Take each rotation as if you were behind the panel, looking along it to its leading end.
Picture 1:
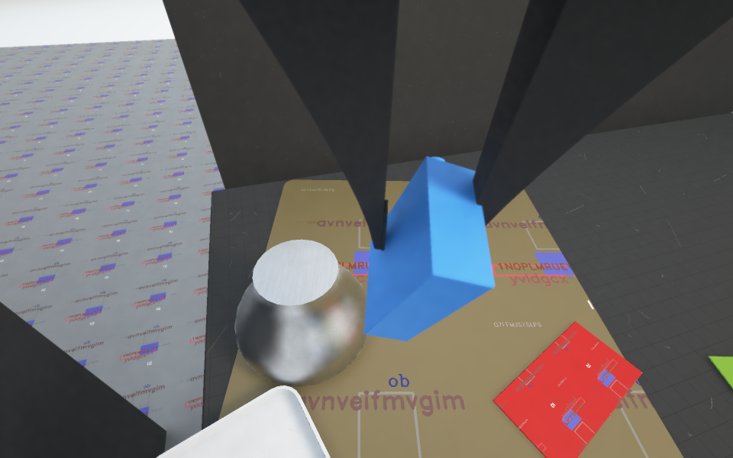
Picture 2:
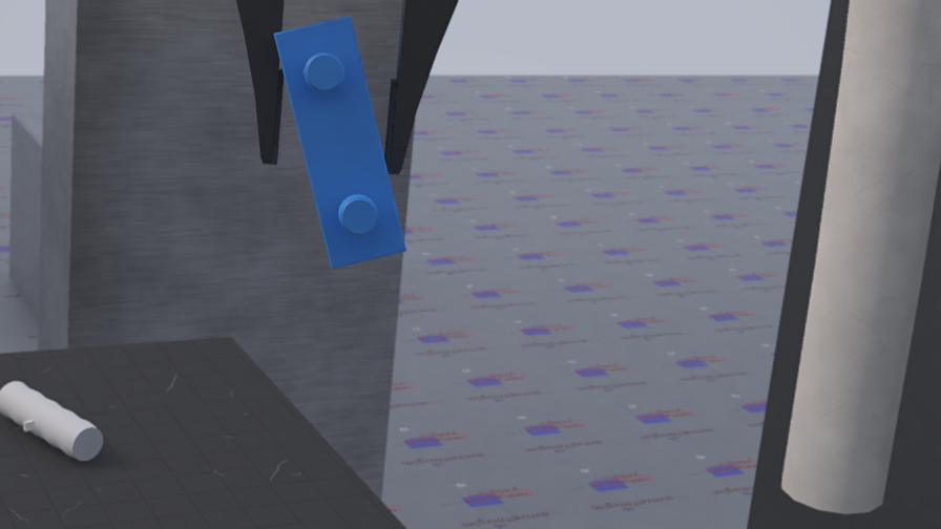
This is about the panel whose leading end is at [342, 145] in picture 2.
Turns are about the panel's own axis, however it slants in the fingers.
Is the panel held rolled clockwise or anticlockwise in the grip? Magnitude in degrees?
Clockwise, 18°

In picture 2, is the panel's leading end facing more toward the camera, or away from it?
Toward

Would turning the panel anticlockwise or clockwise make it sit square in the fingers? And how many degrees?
Anticlockwise, 18°

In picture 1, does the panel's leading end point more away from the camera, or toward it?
Away
